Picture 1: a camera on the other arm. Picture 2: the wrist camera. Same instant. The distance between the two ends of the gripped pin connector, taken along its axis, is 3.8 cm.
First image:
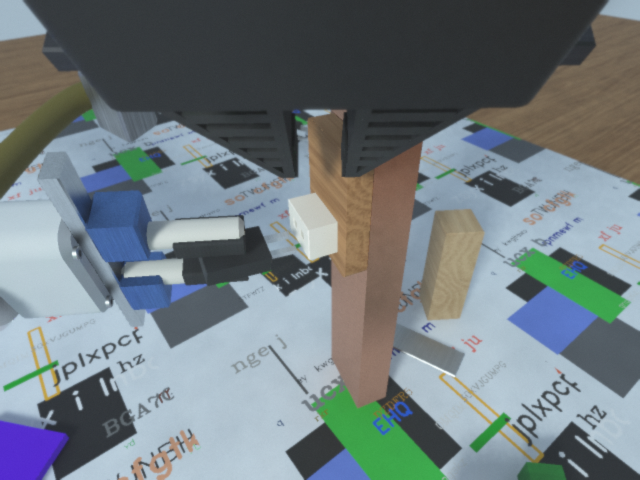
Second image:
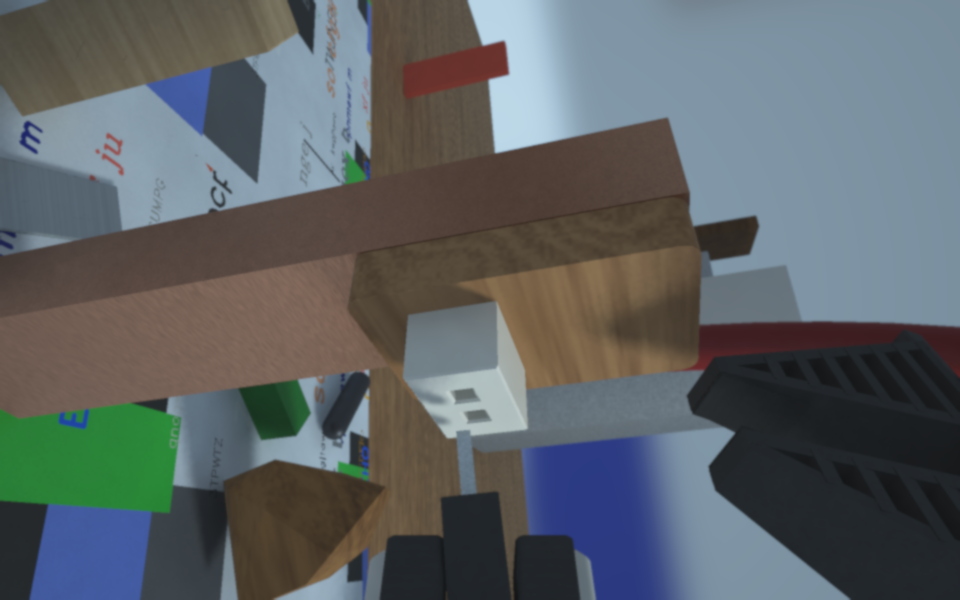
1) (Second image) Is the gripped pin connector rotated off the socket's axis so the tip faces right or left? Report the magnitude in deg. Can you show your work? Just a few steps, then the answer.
Tip at [463, 442]
20 mm back along its center line: [474, 561]
If it were straight, that would be at [461, 561]
The difference has a component of 13.2 px right
At about 6.34 px/mm, that's 13.2 / 6.34 = 2.1 mm
Its back end leans asin(2.1 / 20) = 6° that way, so its tip points left
Final answer: Left, 6°
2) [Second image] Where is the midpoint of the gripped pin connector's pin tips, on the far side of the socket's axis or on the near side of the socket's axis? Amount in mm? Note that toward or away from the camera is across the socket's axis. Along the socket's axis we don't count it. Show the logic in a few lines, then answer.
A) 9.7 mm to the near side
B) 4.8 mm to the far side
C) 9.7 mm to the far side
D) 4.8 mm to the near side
The second image: tip at [463, 442], socket at [469, 406]
The first image: tip at [292, 242], socket at [298, 229]
Let g be the gap along the axis, d the offset away from the second image's camera, and s the offset to the right in the second image
s ≈ -1.0 mm
In the second image it looks 6.2 mm out along the axis: 0.89 g + 0.45 d = 6.2
In the first image it looks 4.5 mm across the axis (down is positive): 0.82 d - 0.57 s = 4.5
Solving: g = 4.5 mm, d = 4.8 mm
Final answer: B
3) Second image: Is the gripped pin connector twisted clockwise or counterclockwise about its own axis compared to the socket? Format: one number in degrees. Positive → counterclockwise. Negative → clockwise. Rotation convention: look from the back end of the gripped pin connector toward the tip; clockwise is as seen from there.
-15
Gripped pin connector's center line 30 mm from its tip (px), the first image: [221, 257]
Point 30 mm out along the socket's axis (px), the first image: [229, 247]
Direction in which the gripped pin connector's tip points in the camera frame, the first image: [0.90, -0.21, 0.37]
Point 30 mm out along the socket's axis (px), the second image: [467, 592]
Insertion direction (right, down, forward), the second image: [0.00, -0.80, 0.60]
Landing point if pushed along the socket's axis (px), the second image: [464, 419]
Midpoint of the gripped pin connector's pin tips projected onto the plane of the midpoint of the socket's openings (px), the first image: [302, 239]
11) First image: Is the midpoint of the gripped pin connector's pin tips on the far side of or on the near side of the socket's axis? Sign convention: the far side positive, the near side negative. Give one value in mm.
-1.9
